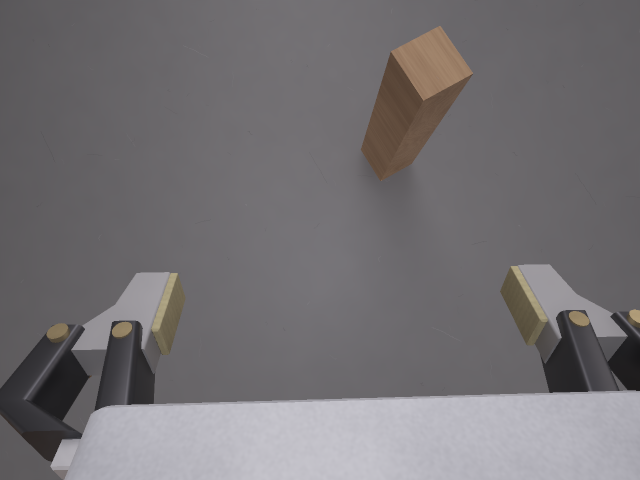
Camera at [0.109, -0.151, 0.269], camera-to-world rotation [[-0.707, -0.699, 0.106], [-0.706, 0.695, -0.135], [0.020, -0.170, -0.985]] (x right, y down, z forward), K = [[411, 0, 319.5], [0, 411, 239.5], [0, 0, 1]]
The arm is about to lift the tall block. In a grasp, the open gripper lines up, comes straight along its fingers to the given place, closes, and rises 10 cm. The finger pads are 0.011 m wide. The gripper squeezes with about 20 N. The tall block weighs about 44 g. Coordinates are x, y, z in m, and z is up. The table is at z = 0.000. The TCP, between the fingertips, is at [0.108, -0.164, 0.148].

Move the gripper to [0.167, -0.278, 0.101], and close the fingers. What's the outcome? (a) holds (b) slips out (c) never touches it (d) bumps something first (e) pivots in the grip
b

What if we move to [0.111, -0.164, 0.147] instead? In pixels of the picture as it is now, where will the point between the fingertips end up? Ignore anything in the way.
[338, 275]

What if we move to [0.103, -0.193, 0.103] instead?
[395, 246]

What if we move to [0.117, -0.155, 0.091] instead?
[305, 290]

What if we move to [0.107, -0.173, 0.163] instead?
[378, 255]
